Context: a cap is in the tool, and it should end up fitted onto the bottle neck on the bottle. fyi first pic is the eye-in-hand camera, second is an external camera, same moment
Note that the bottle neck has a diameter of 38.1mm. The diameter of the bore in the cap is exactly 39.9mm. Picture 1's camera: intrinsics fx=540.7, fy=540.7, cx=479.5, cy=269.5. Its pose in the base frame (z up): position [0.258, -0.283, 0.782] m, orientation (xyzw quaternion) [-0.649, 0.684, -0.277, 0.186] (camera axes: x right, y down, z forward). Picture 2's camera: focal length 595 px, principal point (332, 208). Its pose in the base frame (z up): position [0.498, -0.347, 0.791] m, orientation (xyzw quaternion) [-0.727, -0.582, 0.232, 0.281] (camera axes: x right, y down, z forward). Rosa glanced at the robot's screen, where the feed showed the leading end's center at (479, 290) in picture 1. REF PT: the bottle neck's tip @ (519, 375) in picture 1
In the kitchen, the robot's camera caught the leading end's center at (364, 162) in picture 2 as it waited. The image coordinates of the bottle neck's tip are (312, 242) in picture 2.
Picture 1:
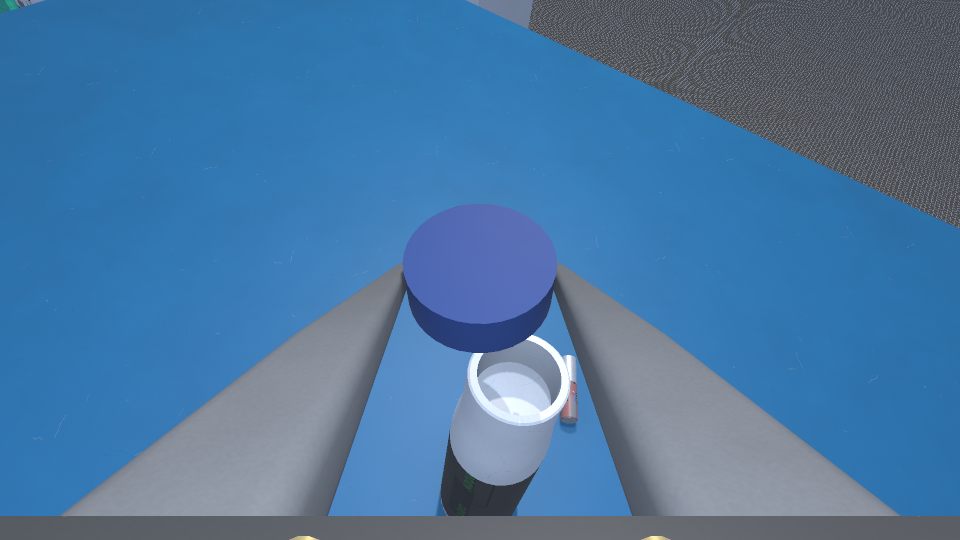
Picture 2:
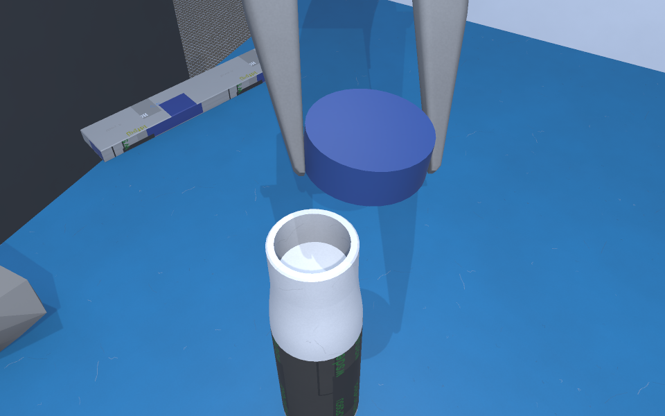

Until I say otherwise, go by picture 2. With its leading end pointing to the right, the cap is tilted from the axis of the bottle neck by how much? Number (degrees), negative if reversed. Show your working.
Leading end at (364, 162)
10 mm back along its center line: (368, 139)
If it were straight, that would be at (365, 140)
The difference has a component of 3.1 px to the right
At about 3.0 px/mm, that's 3.1 / 3.0 = 1.0 mm
Its rear end leans asin(1.0 / 10) = 6° that way, so its leading end points to the left
So: -6

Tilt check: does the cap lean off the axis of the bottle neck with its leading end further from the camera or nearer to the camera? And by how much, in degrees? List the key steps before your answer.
If it were straight, the cap would be seen about 47° from end-on
It's seen about 49° from end-on
Its rear end leans 49 - 47 = 2° further from the camera, so its leading end points nearer to the camera
So: 2° nearer

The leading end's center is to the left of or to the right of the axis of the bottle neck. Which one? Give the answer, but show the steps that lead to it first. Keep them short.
Leading end at (364, 162), bottle neck at (312, 242)
Gap along the axis ≈ 45.0 mm
Pushed straight on, it lands at (361, 244)
Its miss has a component of 48.7 px to the right
Scale that way ≈ 2.49 px/mm
Offset = 48.7 / 2.49 = 19.6 mm
So: Right

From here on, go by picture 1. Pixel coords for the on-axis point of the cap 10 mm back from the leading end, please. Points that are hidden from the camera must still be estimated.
(479, 270)

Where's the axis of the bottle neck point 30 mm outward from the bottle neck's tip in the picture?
(534, 331)

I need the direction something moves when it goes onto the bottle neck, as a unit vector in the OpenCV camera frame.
[-0.11, 0.62, 0.78]

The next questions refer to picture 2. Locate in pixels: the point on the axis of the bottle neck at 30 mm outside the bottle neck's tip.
(309, 190)

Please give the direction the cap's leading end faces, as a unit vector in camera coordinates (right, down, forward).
[-0.09, 0.69, 0.72]

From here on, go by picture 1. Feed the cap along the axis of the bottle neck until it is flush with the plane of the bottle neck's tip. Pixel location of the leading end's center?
(467, 363)

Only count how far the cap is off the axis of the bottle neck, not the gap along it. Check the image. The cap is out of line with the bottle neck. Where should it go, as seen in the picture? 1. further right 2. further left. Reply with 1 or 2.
1

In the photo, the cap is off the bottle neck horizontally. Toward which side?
The left side
